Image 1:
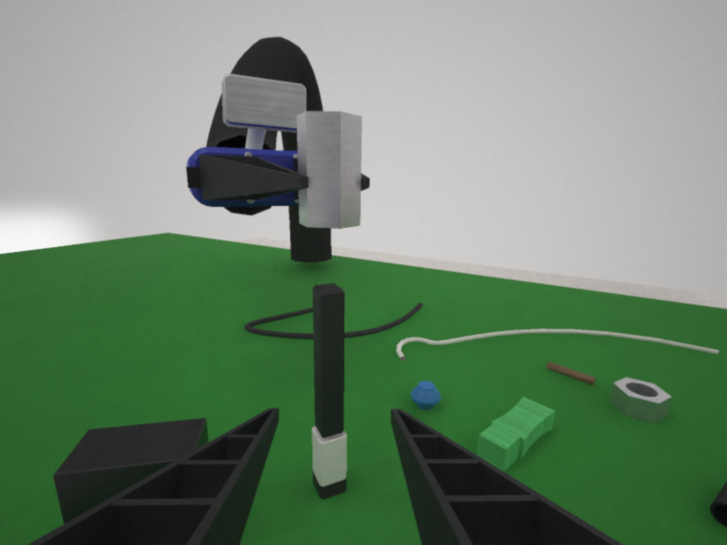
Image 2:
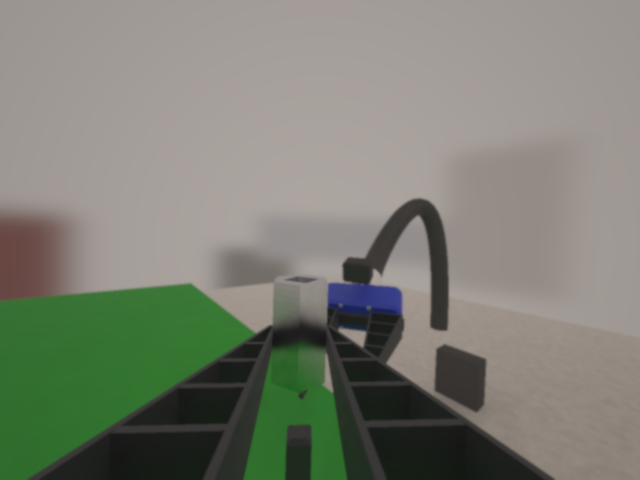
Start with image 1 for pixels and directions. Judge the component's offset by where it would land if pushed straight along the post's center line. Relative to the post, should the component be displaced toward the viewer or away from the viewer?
Toward the viewer

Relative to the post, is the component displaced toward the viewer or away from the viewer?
Away from the viewer

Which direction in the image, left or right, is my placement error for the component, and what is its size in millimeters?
Right, 0.7 mm

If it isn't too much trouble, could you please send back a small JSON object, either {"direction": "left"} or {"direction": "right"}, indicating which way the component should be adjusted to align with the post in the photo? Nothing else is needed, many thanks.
{"direction": "left"}
